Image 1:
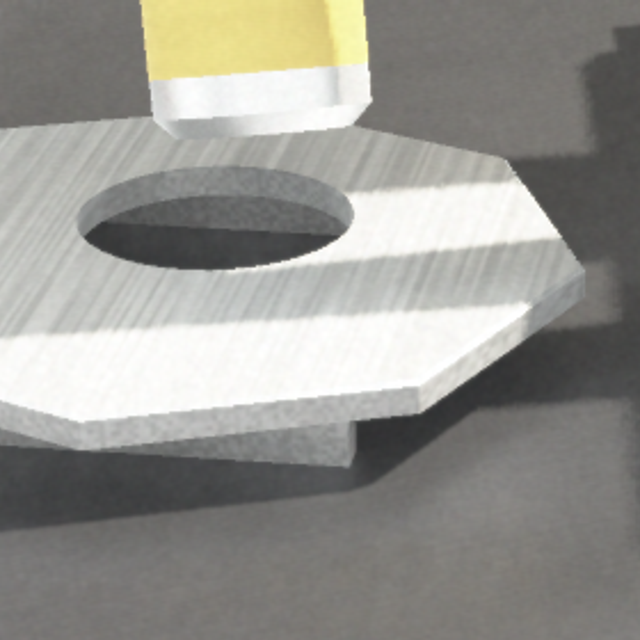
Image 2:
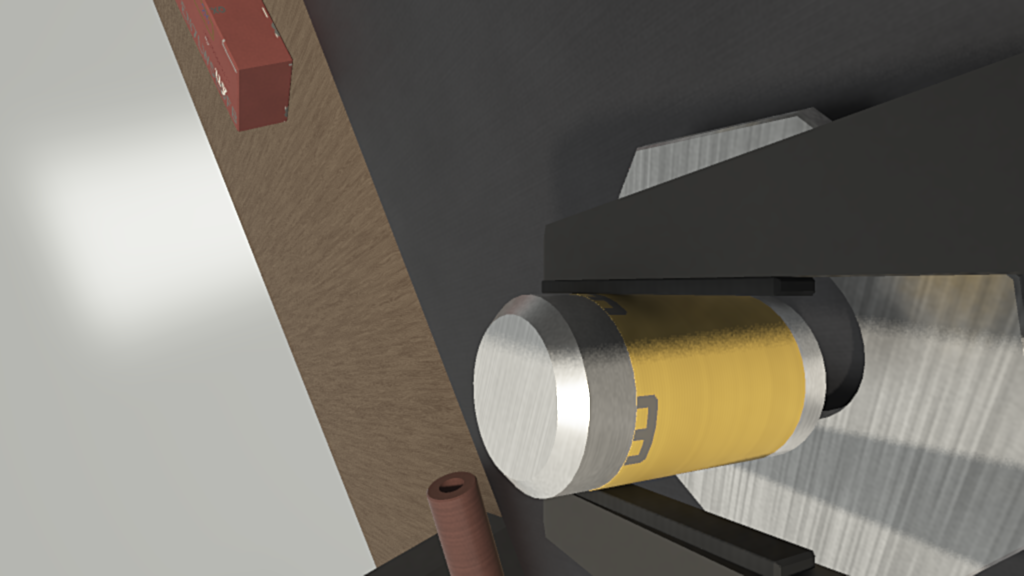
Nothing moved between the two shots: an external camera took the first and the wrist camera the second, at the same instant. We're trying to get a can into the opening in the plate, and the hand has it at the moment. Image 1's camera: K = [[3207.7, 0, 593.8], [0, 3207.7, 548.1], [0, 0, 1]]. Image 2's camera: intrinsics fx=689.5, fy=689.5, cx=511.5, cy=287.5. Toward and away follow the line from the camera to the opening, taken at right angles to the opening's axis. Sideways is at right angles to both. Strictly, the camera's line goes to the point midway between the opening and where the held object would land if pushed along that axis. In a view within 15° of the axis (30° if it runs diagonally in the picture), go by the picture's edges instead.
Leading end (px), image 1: (264, 132)
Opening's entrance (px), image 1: (216, 216)
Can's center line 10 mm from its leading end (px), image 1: (254, 26)
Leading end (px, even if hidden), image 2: (763, 373)
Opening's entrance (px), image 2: (773, 332)
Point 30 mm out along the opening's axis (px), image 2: (616, 421)
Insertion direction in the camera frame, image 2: [0.82, -0.33, 0.48]
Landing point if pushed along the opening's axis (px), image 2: (805, 347)
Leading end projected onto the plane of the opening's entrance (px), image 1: (267, 218)

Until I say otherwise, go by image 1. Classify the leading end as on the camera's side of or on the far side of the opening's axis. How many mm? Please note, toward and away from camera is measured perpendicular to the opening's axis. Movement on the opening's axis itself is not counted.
1.0 mm to the camera's side

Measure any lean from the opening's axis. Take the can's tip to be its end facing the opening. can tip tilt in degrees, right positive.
3

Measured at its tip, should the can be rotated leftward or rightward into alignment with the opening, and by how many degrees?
Leftward, 3°

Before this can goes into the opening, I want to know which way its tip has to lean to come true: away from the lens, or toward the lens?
Away from the lens

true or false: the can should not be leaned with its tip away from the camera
false

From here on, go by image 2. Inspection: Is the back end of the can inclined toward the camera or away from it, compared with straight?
The back end is inclined 10° toward the camera.

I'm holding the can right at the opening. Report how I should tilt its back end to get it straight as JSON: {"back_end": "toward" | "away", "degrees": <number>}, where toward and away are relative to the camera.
{"back_end": "away", "degrees": 10}
